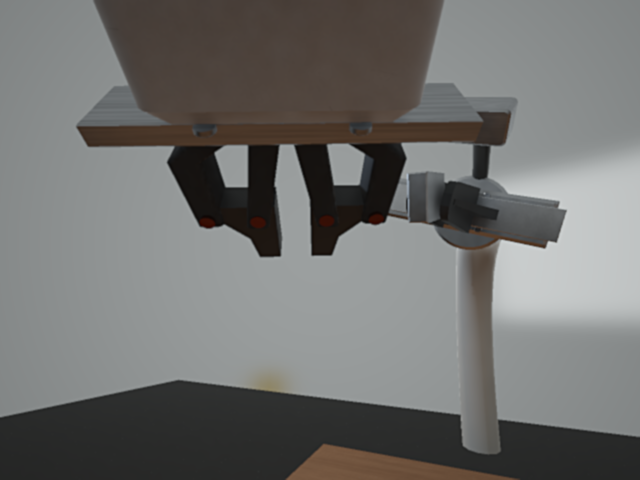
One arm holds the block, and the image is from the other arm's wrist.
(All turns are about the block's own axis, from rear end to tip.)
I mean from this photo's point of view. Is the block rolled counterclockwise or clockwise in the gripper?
Counterclockwise

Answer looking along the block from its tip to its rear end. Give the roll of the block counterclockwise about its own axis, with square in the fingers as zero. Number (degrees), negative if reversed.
13

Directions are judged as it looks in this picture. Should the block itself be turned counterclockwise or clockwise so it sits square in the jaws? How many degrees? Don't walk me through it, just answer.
Clockwise, 13°

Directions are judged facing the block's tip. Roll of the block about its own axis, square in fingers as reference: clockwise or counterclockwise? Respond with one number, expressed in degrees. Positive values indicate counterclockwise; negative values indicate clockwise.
13
